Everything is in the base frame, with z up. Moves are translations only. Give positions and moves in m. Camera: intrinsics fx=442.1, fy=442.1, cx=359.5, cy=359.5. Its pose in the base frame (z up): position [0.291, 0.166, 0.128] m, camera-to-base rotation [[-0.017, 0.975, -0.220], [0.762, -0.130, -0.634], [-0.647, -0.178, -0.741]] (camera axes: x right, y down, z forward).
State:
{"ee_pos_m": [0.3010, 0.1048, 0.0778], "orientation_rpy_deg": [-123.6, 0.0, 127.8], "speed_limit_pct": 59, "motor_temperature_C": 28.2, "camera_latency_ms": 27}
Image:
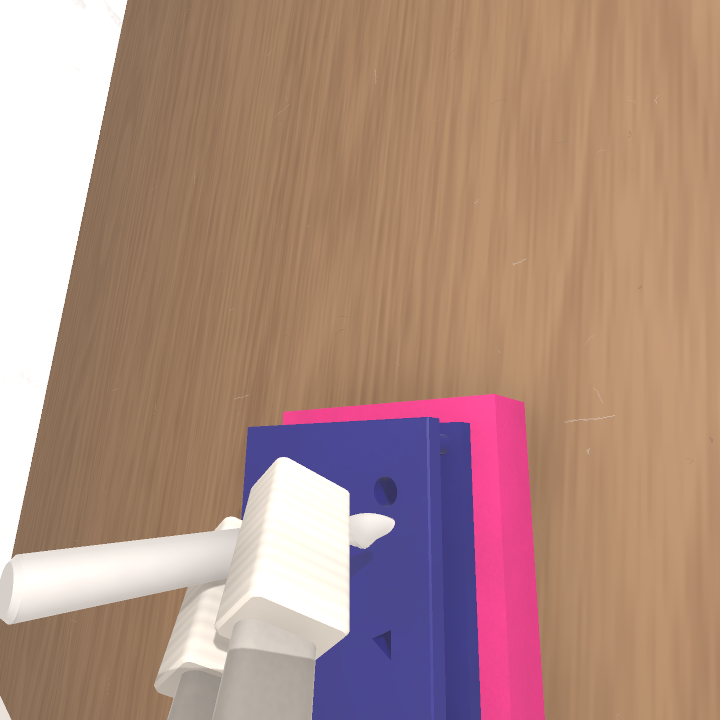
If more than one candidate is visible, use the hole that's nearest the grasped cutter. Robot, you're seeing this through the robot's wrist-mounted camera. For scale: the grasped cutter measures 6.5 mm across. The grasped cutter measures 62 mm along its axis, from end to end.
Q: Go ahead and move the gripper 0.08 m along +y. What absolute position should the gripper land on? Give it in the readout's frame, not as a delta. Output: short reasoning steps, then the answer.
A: Now at [0.3010, 0.1048, 0.0778]
Move by [0.0000, 0.0800, 0.0000]
x: 0.3010 + 0.0000 = 0.3010
y: 0.1048 + 0.0800 = 0.1848
z: 0.0778 + 0.0000 = 0.0778
Final answer: [0.3010, 0.1848, 0.0778]
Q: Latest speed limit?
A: 59%
